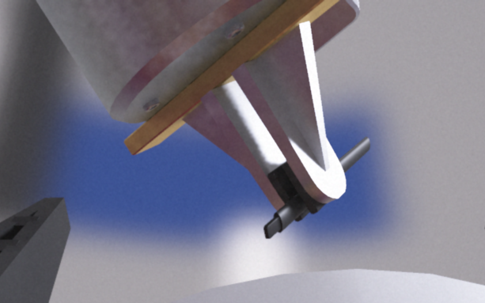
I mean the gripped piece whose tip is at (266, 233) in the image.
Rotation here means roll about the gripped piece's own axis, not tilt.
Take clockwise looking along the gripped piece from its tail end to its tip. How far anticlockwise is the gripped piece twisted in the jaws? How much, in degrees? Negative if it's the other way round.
25

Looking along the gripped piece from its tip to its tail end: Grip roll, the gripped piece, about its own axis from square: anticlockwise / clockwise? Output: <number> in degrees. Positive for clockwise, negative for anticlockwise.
25

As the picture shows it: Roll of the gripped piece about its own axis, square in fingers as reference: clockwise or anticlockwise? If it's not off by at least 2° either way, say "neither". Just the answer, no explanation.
clockwise
